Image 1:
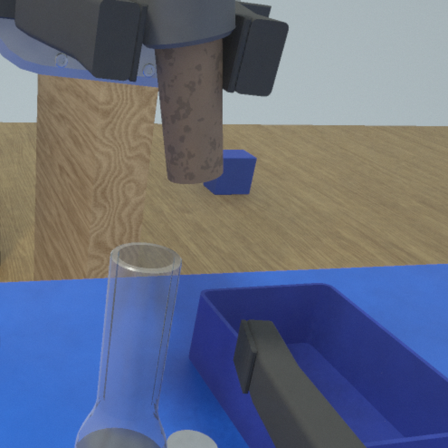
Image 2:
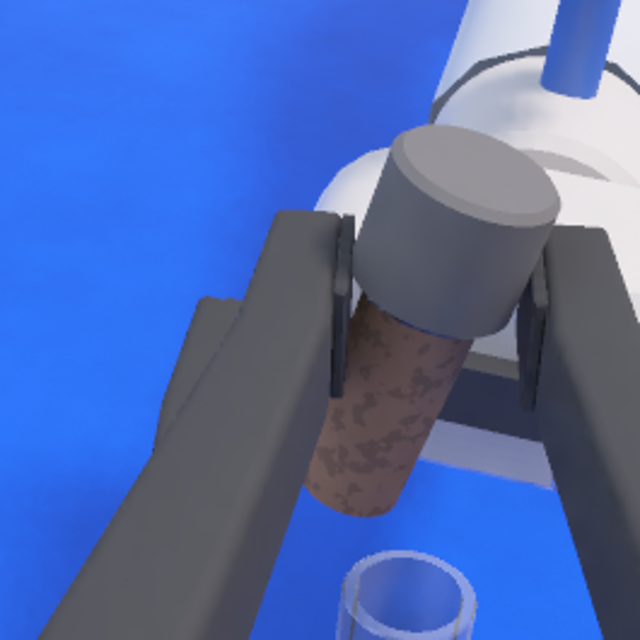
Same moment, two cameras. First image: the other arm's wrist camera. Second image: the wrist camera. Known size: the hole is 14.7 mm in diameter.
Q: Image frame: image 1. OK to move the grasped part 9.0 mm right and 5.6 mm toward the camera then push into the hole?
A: No. That move goes the wrong way. Swing the grasped part's top 12.1 degrees right and 3.1 degrees away from the camera, pivoting on its tip. Shift the grasped part 9.0 mm left and 5.6 mm toward the camera. Then push it straight in.
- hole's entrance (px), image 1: (146, 256)
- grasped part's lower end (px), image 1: (194, 174)
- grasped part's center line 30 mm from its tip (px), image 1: (187, 38)
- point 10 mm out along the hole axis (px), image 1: (151, 218)
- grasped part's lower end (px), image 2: (348, 480)
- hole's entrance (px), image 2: (409, 593)
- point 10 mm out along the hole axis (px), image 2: (418, 537)
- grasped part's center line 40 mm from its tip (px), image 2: (458, 219)
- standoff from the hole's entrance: 20.4 mm
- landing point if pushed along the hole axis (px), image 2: (333, 600)
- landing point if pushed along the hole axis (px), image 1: (182, 251)
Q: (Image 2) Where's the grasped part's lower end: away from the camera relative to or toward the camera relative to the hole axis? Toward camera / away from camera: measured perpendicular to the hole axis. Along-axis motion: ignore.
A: toward
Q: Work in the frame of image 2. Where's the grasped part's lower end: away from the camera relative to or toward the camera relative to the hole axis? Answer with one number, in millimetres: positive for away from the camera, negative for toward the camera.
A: -3.5
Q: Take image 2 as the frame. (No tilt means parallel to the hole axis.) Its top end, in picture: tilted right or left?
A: right
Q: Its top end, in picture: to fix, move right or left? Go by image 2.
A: left
